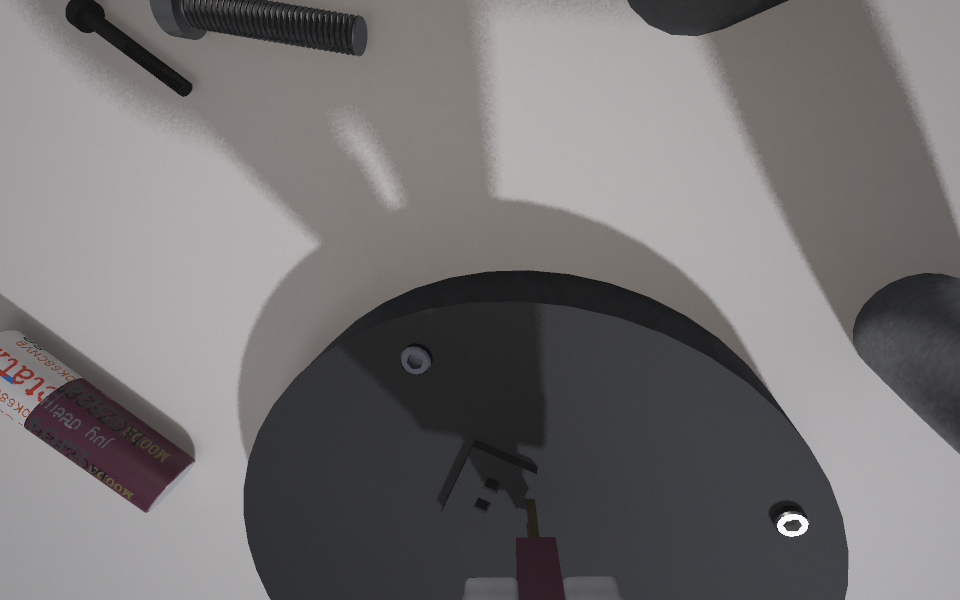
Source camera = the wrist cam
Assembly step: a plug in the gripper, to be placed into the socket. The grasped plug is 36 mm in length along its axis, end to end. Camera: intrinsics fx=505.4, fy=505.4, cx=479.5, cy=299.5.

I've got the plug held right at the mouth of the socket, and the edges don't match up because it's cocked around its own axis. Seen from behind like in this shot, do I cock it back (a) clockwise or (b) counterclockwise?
a
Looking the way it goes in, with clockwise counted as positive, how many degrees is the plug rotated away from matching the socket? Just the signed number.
-24
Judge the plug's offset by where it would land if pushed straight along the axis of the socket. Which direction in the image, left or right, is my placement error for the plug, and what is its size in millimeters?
Right, 8.2 mm
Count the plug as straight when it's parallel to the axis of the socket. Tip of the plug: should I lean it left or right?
Right.
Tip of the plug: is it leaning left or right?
Left.
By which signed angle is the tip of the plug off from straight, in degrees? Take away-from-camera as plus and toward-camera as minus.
+4°
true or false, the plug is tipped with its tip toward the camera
false
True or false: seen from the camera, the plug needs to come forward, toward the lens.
True
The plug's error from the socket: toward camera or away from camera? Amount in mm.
Away from camera, 2.0 mm.
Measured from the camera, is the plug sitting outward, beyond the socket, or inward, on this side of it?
Outward
